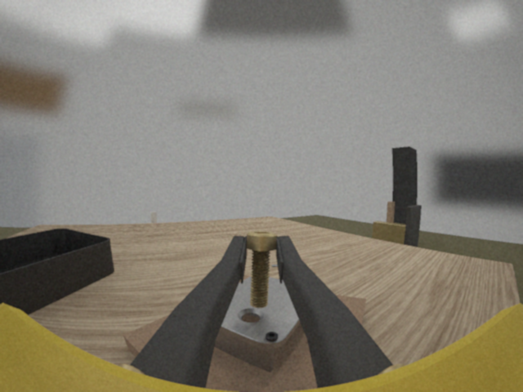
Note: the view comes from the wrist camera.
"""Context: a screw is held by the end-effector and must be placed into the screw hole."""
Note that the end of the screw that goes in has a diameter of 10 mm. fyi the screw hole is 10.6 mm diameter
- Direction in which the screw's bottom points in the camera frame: [-0.04, 1.00, -0.07]

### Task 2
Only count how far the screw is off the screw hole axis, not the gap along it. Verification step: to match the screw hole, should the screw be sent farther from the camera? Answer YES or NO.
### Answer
NO
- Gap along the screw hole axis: 6 mm
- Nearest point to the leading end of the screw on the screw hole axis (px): [250, 306]
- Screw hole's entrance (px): [250, 315]
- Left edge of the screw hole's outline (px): [241, 314]
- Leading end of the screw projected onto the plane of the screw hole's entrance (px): [258, 313]
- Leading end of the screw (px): [258, 304]
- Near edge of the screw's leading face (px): [259, 308]

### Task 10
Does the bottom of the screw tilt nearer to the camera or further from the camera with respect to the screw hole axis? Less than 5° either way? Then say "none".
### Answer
Nearer
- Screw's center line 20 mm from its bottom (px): [260, 271]
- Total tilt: 7°
